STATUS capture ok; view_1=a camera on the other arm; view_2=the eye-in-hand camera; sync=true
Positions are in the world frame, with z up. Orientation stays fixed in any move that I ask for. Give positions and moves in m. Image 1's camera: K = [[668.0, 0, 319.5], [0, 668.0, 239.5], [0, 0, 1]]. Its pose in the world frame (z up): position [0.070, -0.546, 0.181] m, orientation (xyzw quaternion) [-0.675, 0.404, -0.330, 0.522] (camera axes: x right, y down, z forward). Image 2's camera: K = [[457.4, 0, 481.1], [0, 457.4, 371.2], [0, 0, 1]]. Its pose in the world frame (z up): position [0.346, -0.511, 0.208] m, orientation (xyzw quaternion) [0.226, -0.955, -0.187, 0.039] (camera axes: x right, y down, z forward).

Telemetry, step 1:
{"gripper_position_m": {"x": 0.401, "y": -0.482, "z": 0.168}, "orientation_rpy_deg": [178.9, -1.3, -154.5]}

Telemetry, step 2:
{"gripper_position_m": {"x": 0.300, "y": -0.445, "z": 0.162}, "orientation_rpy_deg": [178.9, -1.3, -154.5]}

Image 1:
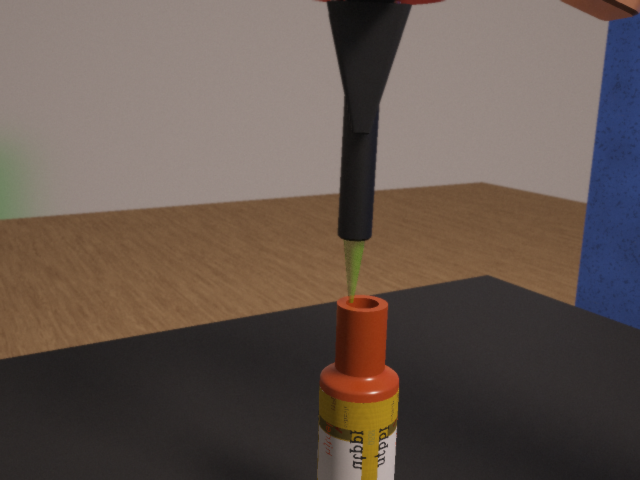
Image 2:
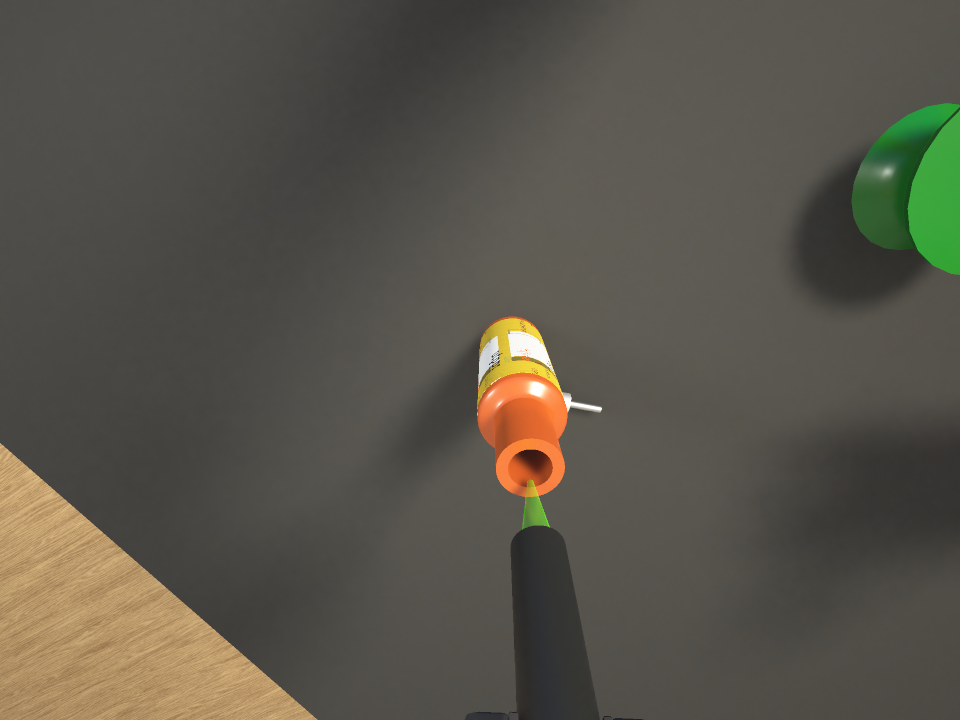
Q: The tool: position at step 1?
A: {"x": 0.401, "y": -0.482, "z": 0.168}
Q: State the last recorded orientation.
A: [178.9, -1.3, -154.5]
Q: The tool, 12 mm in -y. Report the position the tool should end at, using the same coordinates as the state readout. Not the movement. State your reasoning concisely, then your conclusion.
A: Now at {"x": 0.300, "y": -0.445, "z": 0.162}
Move by {"x": 0.000, "y": -0.012, "z": 0.000}
x: 0.300 + 0.000 = 0.300
y: -0.445 - 0.012 = -0.457
z: 0.162 + 0.000 = 0.162
Answer: {"x": 0.300, "y": -0.457, "z": 0.162}
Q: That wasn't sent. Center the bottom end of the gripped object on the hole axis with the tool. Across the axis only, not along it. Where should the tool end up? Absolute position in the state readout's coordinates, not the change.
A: {"x": 0.302, "y": -0.449, "z": 0.162}
